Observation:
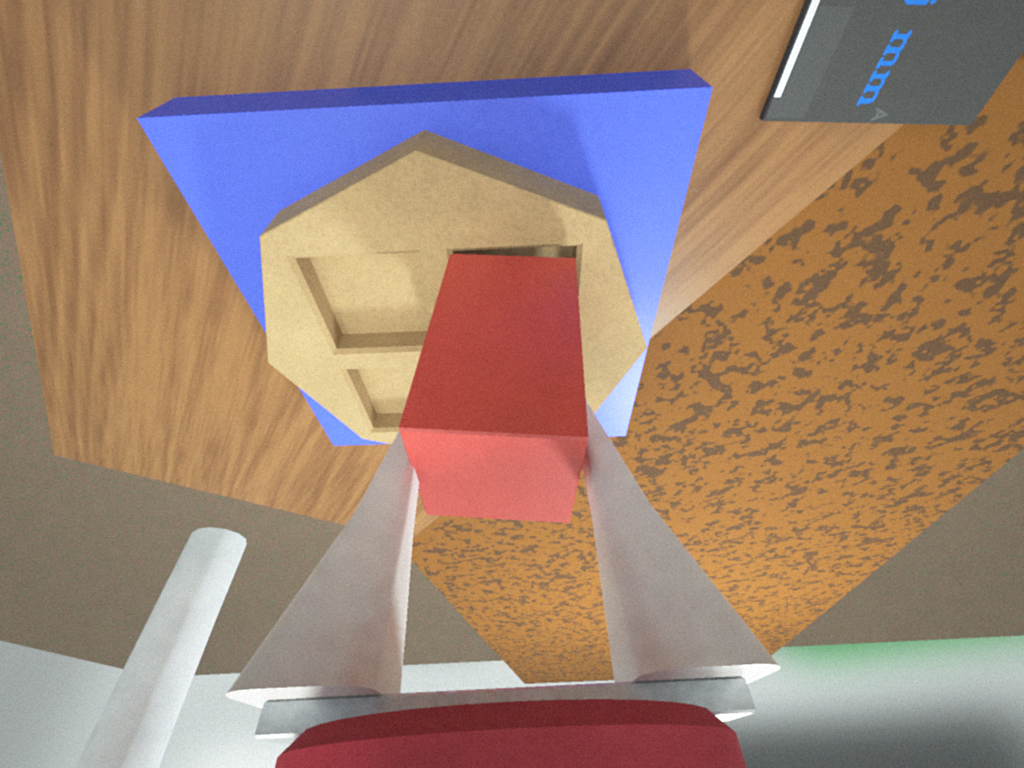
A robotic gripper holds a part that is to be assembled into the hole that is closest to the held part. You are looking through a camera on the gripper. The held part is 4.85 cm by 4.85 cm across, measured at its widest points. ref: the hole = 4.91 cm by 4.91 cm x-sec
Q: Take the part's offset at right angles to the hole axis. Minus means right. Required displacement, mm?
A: -1.9 mm

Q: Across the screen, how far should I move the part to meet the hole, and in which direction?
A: 1.9 mm to the right

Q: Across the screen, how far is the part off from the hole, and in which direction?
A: 1.9 mm to the left

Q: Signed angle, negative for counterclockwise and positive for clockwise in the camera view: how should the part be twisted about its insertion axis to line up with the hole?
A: -3°

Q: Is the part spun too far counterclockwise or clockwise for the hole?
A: Clockwise

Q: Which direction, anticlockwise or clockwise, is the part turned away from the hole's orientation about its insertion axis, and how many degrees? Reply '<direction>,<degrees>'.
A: clockwise,3

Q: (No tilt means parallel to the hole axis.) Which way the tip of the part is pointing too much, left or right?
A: It points too much to the right.

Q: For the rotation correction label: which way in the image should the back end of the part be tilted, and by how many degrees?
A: Right, 4°

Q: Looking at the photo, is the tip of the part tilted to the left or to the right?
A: To the right.
